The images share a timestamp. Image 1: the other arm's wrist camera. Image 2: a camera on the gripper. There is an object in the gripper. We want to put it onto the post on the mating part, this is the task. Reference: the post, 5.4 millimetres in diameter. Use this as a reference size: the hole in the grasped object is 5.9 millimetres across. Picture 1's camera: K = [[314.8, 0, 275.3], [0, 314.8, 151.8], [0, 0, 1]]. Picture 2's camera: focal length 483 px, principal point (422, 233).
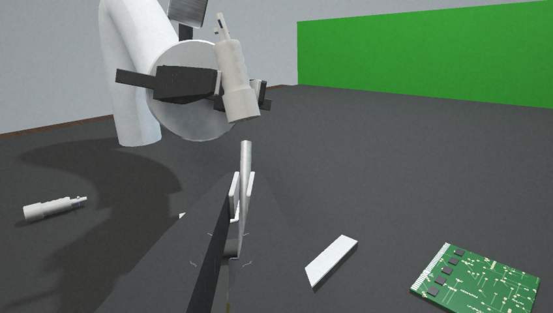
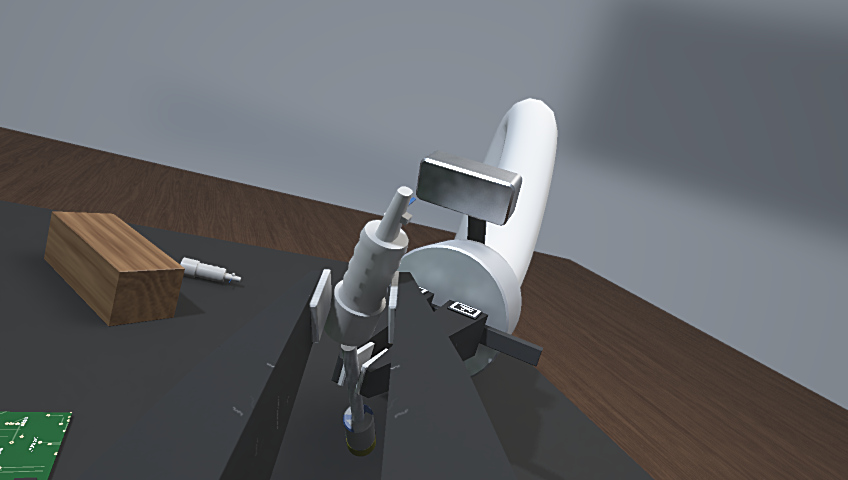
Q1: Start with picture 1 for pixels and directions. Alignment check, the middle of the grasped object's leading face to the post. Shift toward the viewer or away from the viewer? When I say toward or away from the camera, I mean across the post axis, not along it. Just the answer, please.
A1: Toward

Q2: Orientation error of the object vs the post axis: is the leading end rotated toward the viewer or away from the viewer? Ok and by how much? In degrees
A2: Away, 16°

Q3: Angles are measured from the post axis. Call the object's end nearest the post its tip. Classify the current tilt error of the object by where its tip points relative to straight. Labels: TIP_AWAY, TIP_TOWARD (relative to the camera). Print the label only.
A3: TIP_AWAY

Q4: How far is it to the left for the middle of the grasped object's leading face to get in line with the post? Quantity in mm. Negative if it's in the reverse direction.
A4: -1.1

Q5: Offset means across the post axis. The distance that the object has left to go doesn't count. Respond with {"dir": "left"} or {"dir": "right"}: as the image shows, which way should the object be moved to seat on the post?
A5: {"dir": "right"}
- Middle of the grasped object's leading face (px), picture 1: (244, 119)
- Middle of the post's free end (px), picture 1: (246, 142)
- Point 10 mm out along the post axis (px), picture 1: (246, 123)
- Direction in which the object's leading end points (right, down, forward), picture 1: [0.23, 0.97, 0.04]
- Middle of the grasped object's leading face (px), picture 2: (347, 326)
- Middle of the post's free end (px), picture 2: (348, 344)
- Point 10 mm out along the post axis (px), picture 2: (346, 327)
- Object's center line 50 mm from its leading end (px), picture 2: (398, 207)
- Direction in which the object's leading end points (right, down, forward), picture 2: [-0.37, 0.78, 0.51]
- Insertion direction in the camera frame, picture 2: [-0.03, 0.72, 0.69]
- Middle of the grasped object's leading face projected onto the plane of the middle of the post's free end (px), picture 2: (350, 347)
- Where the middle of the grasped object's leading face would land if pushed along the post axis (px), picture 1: (244, 142)
